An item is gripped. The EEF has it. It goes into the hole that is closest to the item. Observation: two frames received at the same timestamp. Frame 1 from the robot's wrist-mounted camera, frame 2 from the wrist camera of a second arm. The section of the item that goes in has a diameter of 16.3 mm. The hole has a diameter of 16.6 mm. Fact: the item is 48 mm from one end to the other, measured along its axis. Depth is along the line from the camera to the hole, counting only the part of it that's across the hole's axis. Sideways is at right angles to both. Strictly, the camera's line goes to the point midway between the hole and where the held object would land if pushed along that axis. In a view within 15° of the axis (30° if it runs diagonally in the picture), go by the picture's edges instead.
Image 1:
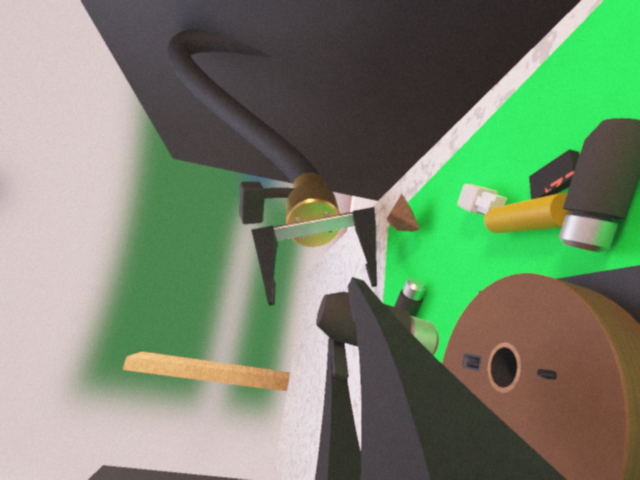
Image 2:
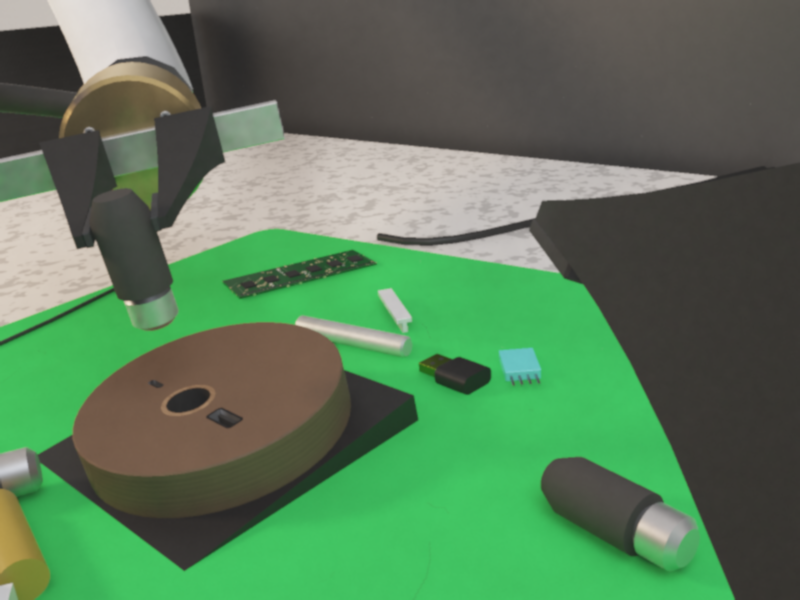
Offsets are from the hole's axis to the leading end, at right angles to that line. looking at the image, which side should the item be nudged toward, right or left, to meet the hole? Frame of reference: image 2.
right
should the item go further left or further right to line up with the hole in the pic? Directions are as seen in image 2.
further right
